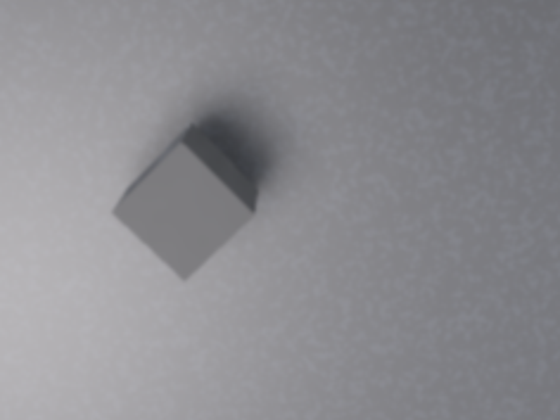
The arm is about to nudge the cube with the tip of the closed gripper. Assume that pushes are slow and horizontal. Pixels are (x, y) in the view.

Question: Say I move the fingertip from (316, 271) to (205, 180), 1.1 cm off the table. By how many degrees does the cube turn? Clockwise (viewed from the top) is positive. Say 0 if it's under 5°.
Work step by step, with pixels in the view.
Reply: In the view, it goes mostly left.
The center of mass is at (188, 200).
The push's line passes above the center of mass.
Pushing left, above the center of mass, turns it counterclockwise.
Answer: -46
